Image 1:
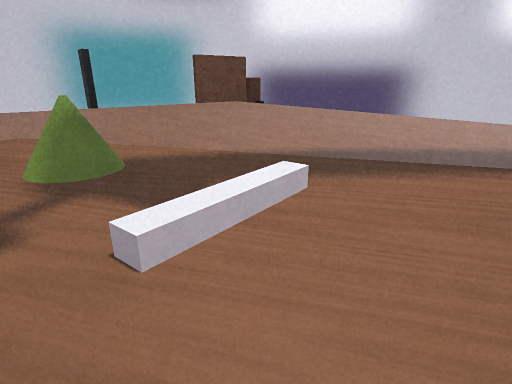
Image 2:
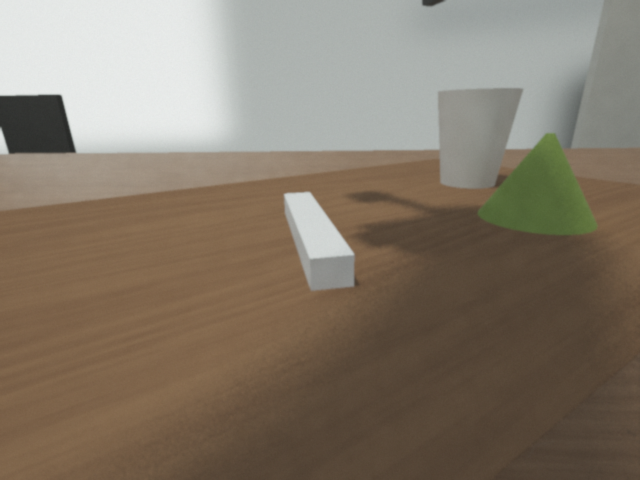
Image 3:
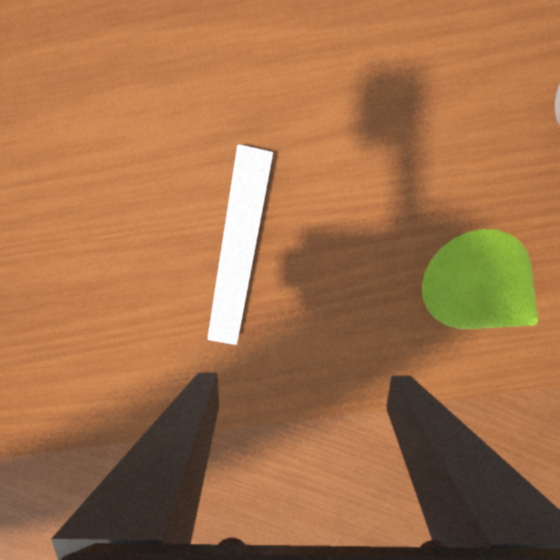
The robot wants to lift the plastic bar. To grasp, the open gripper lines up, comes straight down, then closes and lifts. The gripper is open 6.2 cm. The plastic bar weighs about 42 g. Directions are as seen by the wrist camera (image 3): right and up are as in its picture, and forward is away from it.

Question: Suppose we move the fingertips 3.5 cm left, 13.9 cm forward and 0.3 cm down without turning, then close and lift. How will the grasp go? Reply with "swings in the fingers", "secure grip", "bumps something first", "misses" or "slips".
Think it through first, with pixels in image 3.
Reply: Open fingertips: (205, 336) and (286, 337)
Their height above the table: 0.5 cm
Way in: clear.
The fingers overlap it by 1.2 cm from their tips.
Width at the pads: 2.0 cm
Once gripped, the pads press on it head-on.
Weight: about 42 g
Center of mass: (238, 251), 6.6 cm horizontally from the middle of where it's gripped
The pads can hold that.
Answer: secure grip
